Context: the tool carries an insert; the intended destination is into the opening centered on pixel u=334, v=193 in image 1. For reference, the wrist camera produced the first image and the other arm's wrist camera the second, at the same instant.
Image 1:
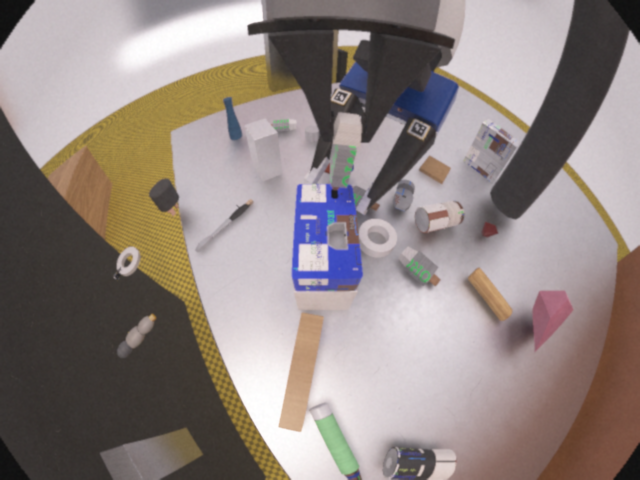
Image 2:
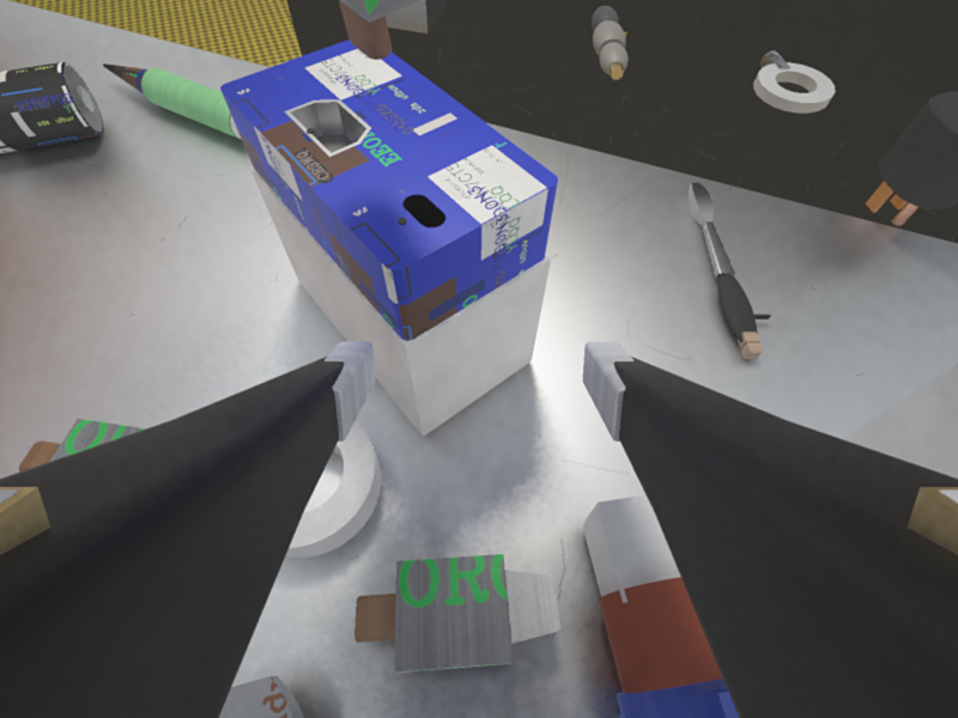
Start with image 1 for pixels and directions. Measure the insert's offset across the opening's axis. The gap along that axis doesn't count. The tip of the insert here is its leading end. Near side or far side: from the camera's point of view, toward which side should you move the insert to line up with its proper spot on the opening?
Far side
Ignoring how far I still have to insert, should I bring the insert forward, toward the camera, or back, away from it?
I should bring it back.
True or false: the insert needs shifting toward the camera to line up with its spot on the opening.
False
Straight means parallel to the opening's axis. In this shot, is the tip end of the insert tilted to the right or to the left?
It's tilted to the left.
